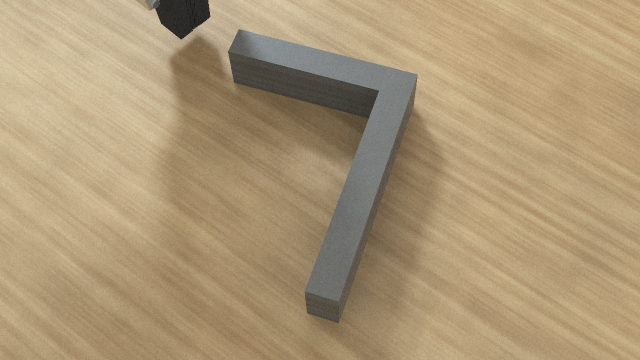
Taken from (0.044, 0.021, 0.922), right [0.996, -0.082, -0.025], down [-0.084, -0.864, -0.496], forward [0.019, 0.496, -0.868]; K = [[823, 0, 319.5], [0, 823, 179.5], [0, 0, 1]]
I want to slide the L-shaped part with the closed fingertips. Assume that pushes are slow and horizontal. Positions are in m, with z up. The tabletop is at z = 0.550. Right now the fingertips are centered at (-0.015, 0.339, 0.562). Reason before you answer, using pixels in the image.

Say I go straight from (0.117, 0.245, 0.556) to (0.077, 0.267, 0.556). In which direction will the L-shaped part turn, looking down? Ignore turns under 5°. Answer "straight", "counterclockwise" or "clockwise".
Center of mass: (341, 142)
Path: (440, 145) to (360, 117)
Looking along the push, its line passes 0.023 m right of the center of mass.
Pushing on the right turns it counterclockwise.
Answer: counterclockwise
